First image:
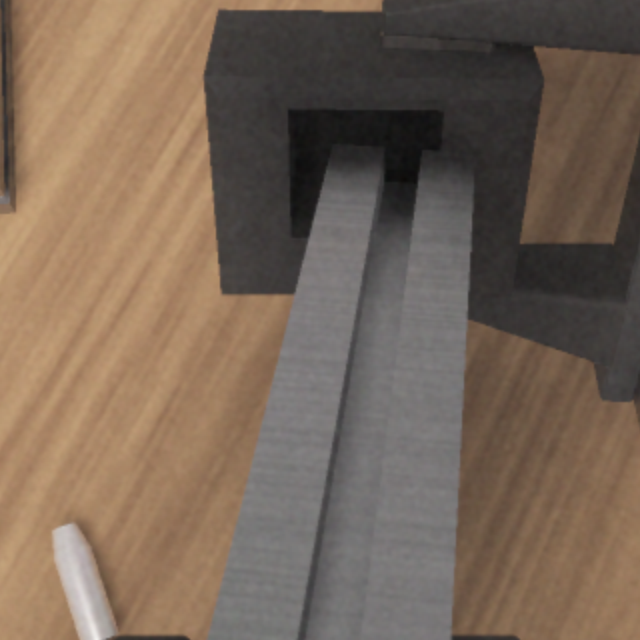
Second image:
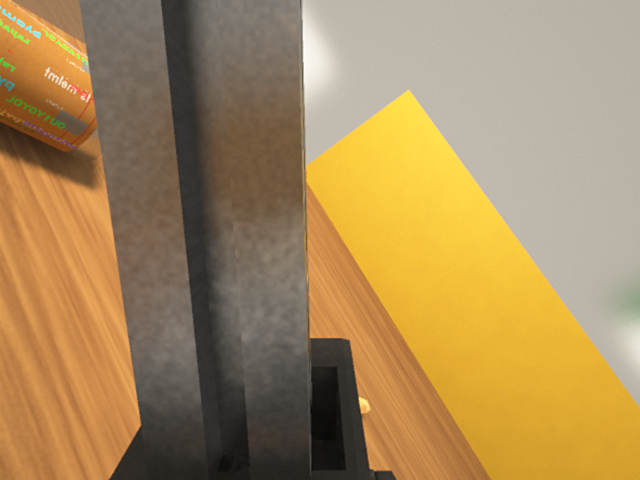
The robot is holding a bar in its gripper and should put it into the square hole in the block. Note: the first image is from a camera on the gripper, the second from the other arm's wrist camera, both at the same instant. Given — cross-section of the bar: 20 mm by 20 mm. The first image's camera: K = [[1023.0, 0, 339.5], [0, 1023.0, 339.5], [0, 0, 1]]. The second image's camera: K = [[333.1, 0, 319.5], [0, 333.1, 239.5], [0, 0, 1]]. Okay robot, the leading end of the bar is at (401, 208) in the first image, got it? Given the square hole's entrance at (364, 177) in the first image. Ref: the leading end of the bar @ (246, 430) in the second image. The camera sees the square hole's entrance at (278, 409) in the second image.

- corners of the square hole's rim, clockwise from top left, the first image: (287, 109), (444, 110), (433, 239), (291, 238)
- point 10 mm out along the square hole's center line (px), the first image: (365, 215)
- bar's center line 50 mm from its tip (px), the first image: (364, 461)
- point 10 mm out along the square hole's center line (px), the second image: (275, 361)
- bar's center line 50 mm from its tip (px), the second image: (222, 84)
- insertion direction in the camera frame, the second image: [0.00, 0.95, 0.33]
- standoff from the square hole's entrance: 2 mm
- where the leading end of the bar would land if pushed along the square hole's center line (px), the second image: (247, 438)
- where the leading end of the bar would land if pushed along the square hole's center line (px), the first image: (400, 202)

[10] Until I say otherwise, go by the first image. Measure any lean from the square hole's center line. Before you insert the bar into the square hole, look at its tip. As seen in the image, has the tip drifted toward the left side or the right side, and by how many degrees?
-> The right side, 7 degrees

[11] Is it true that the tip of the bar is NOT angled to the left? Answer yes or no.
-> yes

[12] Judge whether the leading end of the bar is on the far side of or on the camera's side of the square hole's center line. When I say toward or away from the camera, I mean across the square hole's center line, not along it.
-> far side

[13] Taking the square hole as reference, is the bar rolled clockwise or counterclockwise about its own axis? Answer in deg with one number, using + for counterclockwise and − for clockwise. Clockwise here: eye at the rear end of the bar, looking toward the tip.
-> 1

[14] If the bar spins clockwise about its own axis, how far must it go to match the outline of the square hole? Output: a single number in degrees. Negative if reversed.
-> 1

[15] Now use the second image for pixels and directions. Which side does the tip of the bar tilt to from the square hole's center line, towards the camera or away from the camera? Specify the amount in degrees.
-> towards, 7°

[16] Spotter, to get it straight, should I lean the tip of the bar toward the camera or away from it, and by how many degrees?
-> Away from the camera, 7°

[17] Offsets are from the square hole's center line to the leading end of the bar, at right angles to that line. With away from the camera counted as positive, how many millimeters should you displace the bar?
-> 5 mm
